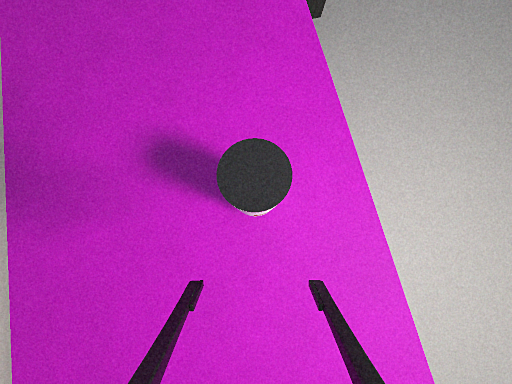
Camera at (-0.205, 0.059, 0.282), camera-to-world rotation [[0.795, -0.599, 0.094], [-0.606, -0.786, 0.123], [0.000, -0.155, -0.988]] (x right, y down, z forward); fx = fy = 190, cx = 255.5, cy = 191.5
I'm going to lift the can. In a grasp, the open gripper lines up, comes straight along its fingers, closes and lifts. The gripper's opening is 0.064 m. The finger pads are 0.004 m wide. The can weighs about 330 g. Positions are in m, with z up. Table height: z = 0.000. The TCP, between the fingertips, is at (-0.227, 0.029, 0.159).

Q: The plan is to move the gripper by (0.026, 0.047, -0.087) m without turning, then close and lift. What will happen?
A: It slips out as the fingers close.

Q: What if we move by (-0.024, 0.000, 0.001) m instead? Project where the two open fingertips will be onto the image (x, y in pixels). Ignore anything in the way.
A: (169, 309) and (277, 309)

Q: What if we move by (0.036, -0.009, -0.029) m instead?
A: (258, 251) and (341, 251)
